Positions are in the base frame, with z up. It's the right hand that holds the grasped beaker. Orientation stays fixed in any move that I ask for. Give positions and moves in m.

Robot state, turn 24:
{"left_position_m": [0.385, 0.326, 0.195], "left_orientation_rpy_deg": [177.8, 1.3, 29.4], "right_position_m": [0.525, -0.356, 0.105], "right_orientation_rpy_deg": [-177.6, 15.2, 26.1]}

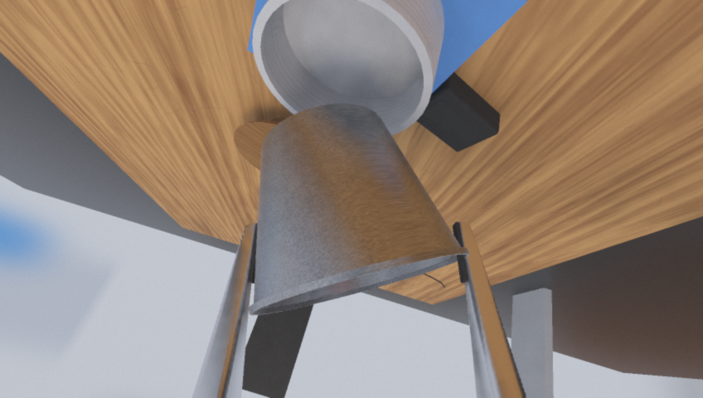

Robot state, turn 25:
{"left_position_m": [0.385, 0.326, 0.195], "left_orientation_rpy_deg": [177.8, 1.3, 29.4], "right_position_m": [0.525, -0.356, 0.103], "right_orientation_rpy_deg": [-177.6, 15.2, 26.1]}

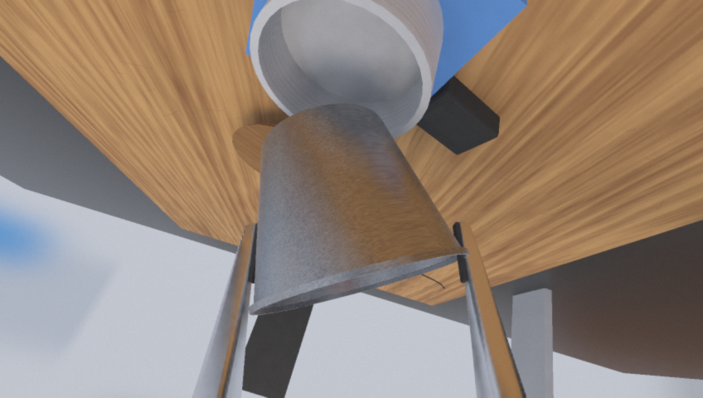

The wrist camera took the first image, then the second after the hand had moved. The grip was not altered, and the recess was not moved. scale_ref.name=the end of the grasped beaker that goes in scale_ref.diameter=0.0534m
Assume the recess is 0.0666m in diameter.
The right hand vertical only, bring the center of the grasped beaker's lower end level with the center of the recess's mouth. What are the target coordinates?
[0.525, -0.356, 0.087]
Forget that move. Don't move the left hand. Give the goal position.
[0.385, 0.326, 0.195]
